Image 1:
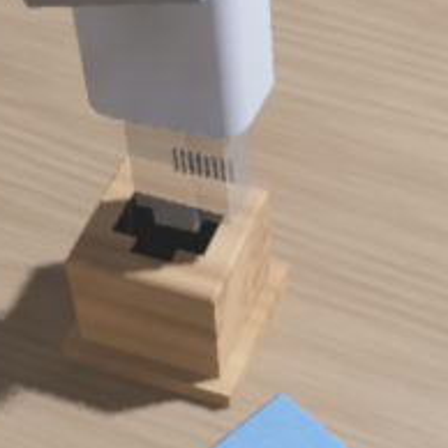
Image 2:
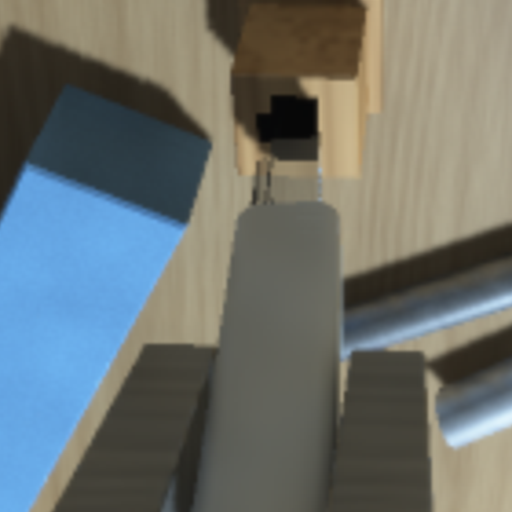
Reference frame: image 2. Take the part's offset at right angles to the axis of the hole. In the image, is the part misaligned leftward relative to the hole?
No

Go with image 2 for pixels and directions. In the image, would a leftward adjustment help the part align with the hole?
Yes

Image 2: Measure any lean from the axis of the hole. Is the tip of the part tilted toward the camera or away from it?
away

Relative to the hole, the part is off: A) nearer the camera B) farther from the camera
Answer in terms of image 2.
B

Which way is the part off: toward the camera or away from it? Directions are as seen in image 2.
Away from the camera, 3.0 mm.

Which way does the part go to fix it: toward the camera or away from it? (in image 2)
Toward the camera, 3.0 mm.

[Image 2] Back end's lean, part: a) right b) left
a
